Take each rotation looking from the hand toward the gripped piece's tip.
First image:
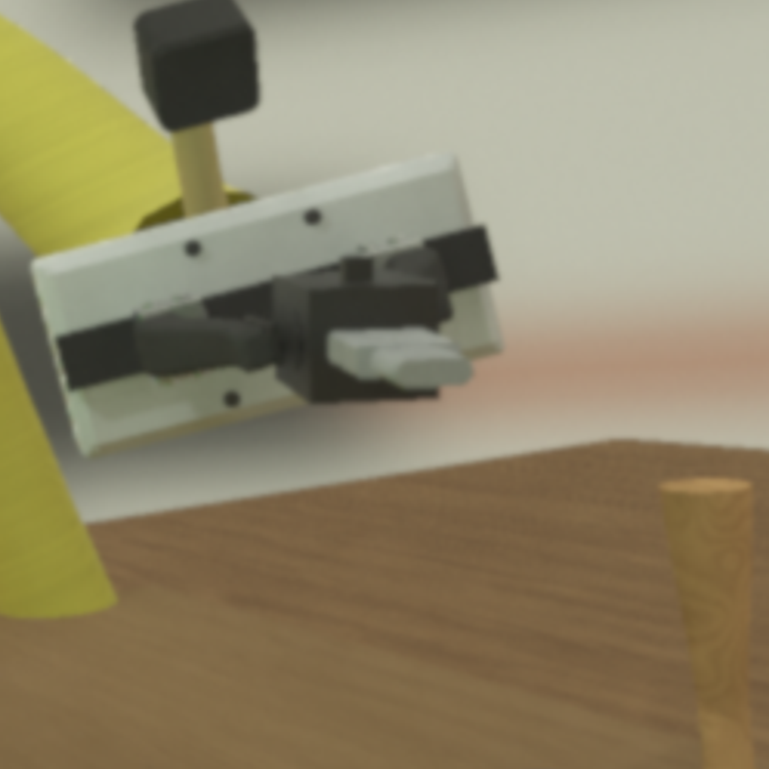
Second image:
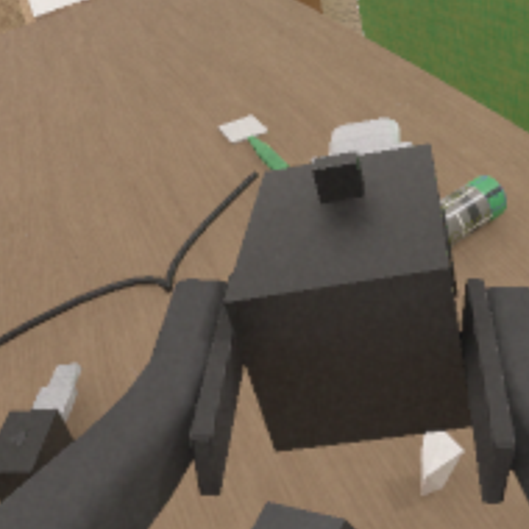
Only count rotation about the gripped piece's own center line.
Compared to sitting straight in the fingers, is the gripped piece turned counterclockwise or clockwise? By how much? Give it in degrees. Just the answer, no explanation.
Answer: 12 degrees counterclockwise
